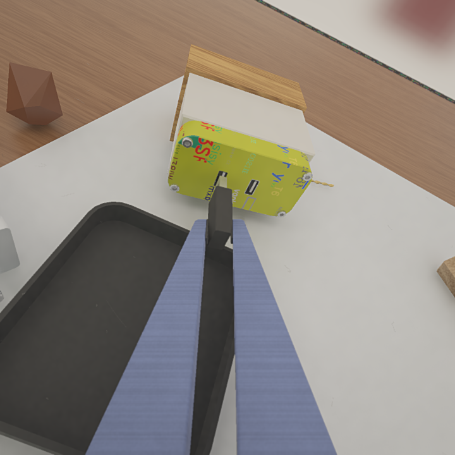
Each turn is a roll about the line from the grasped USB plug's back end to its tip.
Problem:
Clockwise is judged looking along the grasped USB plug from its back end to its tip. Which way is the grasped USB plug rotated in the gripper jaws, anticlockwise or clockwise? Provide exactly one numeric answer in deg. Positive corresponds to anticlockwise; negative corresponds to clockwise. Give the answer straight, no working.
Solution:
-19

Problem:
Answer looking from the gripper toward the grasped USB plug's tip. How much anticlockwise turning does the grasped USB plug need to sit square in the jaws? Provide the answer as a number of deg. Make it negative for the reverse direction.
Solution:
19

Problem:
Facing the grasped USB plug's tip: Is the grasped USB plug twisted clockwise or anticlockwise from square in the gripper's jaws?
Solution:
Anticlockwise

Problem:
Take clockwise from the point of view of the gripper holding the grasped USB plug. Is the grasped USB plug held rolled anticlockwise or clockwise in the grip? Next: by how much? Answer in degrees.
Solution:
19° clockwise
